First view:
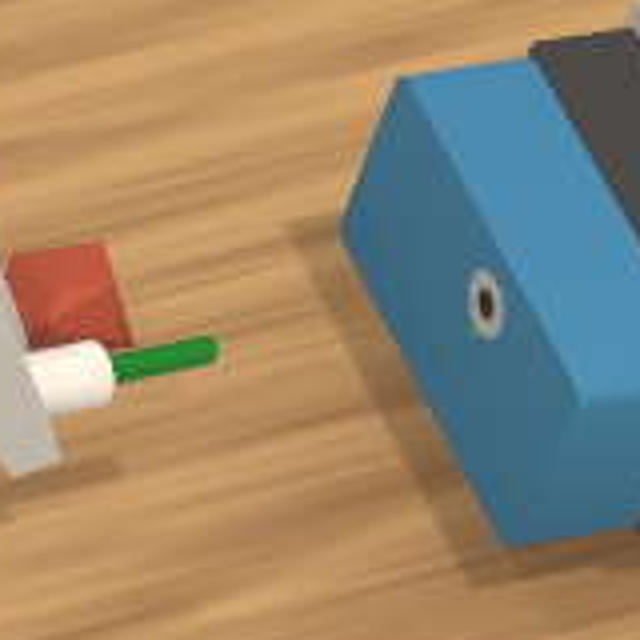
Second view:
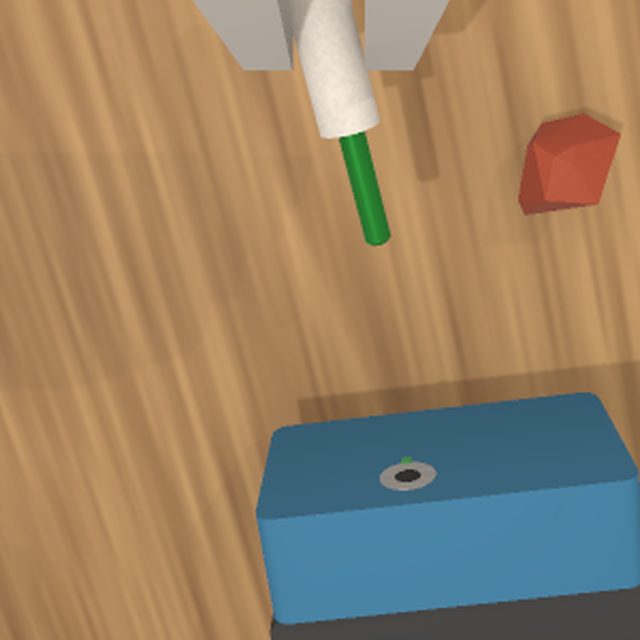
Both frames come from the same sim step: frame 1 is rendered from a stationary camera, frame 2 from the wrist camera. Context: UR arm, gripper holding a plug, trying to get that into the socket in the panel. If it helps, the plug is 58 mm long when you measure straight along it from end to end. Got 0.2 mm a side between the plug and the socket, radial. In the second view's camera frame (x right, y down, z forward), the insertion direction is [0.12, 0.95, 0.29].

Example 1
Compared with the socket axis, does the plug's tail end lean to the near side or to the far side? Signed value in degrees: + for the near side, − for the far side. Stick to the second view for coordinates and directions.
5
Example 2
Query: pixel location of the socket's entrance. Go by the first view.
(486, 304)
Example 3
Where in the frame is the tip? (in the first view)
(212, 348)
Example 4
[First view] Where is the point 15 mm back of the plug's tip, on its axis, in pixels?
(115, 369)
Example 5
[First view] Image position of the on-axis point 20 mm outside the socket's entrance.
(349, 326)
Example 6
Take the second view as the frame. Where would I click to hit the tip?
(379, 242)
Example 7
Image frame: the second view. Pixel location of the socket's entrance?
(407, 475)
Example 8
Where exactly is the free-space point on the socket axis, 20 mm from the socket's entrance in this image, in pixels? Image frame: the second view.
(393, 362)
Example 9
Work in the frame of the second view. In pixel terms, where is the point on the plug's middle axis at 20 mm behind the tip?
(346, 114)
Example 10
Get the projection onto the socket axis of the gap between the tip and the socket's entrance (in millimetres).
40
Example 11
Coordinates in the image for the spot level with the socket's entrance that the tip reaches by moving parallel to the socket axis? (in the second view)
(408, 475)
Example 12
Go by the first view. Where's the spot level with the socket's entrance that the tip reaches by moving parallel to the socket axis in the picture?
(485, 304)
